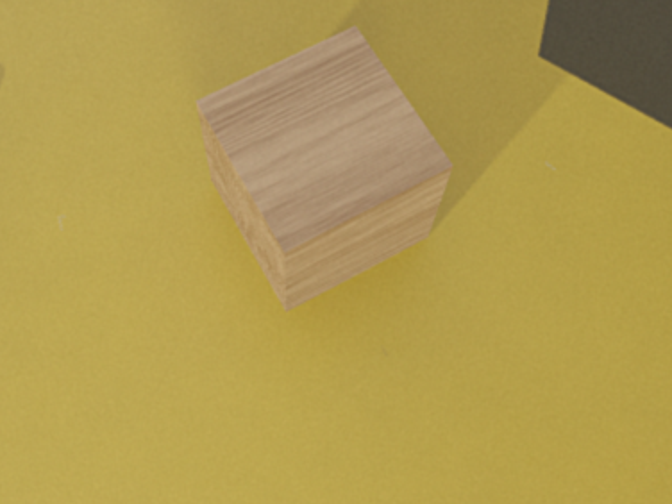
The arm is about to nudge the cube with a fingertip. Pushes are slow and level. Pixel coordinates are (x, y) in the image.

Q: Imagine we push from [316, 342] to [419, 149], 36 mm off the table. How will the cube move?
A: It slides, and turns counterclockwise by about 30° (seen from above).
